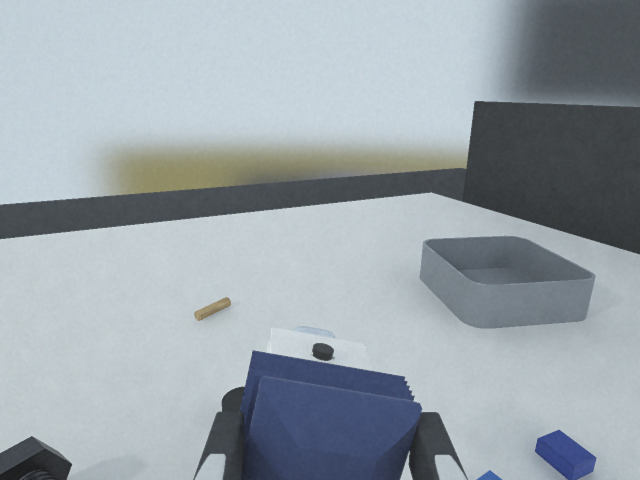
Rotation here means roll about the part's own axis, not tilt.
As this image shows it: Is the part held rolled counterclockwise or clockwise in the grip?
clockwise

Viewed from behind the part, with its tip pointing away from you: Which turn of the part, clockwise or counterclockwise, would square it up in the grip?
counterclockwise

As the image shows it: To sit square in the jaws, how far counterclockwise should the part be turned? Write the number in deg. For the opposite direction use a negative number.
12.4

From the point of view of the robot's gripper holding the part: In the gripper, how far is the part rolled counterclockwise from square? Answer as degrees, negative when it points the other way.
-12.4
